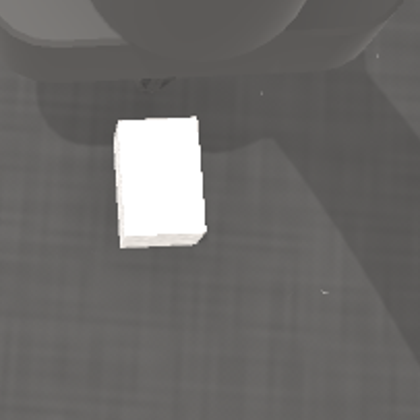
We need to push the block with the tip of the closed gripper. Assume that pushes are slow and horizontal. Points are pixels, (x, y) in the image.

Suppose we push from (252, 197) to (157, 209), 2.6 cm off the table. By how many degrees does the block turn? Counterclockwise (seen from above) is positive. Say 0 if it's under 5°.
-37

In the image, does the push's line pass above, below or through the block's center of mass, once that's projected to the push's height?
Below it

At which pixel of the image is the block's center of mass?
(157, 183)

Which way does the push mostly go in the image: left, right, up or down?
left
